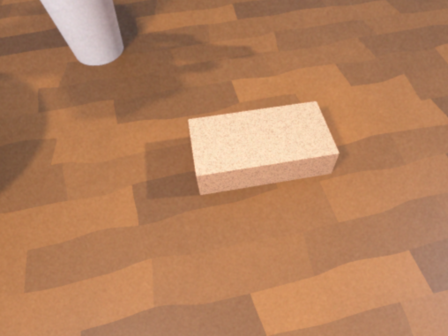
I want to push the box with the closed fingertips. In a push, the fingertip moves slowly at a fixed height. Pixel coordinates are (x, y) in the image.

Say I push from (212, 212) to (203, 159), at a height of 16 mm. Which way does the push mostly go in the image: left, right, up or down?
up

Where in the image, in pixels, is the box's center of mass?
(260, 146)

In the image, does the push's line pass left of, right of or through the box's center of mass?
Left of it

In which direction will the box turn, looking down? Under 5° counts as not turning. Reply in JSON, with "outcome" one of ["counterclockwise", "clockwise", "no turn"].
{"outcome": "clockwise"}
